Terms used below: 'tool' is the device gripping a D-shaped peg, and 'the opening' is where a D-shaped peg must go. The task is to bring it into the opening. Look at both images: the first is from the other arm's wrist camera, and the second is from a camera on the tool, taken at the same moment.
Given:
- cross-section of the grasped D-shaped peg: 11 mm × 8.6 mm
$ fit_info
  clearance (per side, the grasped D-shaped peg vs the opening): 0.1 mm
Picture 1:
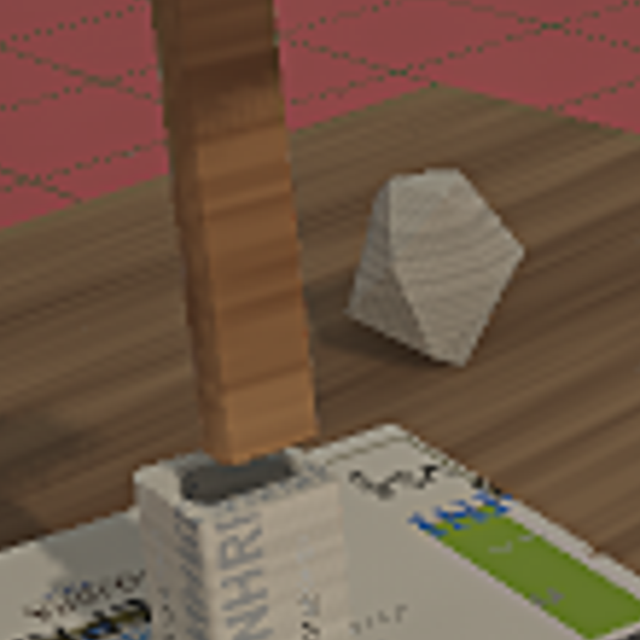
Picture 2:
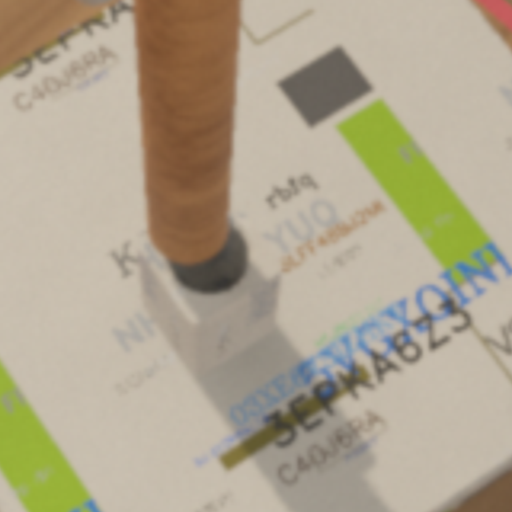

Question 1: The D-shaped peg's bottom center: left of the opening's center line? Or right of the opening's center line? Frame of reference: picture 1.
Right

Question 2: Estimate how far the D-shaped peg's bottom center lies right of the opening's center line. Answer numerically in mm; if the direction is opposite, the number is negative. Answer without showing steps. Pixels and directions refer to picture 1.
2.6

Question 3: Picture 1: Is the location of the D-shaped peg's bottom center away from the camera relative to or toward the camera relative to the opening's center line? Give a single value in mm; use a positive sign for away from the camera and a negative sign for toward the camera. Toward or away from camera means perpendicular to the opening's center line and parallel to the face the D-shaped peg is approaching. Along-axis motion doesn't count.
-2.5

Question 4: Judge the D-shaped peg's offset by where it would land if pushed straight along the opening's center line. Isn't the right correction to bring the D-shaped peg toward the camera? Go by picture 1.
No
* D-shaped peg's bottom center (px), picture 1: (260, 445)
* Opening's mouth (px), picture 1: (236, 476)
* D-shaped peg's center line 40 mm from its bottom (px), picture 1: (216, 45)
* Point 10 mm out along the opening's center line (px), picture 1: (226, 381)
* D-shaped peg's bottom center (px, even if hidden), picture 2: (187, 227)
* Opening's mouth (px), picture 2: (209, 254)
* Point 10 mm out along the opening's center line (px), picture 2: (209, 224)
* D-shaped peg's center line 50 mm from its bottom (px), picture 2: (187, 22)
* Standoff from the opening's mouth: 4.1 mm
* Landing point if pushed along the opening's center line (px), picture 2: (188, 240)
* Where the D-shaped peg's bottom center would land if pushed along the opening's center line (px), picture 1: (264, 484)
